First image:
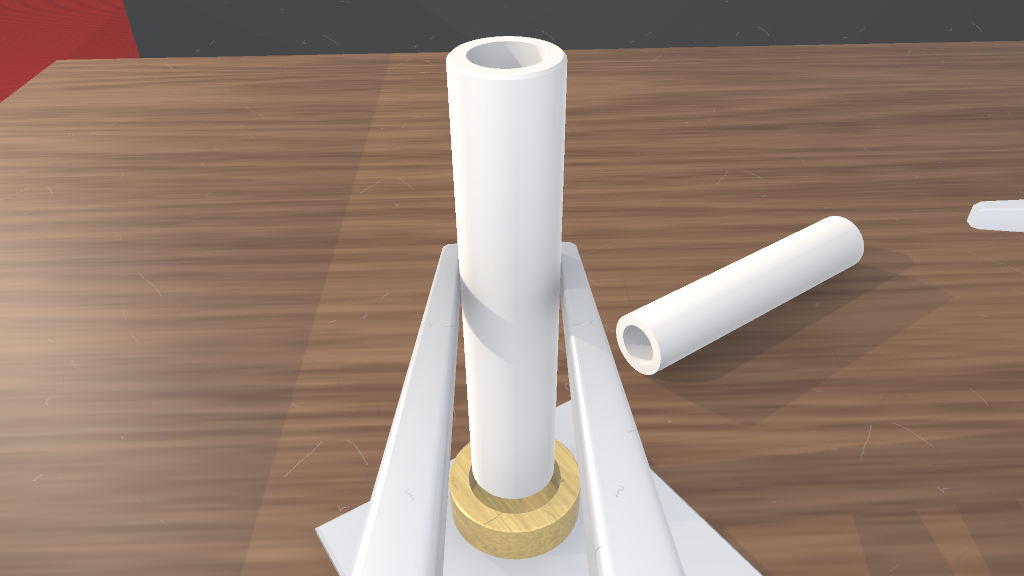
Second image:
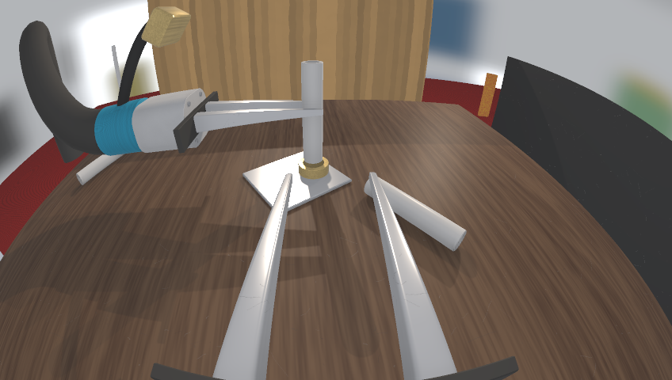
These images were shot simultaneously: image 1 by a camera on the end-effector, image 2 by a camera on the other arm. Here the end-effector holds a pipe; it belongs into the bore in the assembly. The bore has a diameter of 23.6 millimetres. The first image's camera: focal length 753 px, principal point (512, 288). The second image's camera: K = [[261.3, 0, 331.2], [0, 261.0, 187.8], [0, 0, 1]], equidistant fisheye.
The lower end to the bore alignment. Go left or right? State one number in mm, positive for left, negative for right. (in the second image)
-0.2

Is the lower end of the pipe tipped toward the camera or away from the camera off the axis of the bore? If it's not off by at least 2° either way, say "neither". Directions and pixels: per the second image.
neither
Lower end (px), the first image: (513, 465)
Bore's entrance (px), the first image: (514, 475)
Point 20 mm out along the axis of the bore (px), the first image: (514, 420)
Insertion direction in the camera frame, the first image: [0.01, 0.81, 0.59]
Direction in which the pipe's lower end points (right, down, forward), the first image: [0.01, 0.81, 0.59]
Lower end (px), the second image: (313, 158)
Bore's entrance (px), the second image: (313, 162)
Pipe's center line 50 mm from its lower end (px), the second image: (312, 115)
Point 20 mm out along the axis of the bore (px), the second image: (313, 146)
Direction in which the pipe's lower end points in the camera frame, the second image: [-0.02, 0.81, 0.59]
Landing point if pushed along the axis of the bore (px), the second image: (313, 162)
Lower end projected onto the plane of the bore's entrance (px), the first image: (513, 476)

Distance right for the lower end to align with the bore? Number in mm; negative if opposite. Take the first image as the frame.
0.4
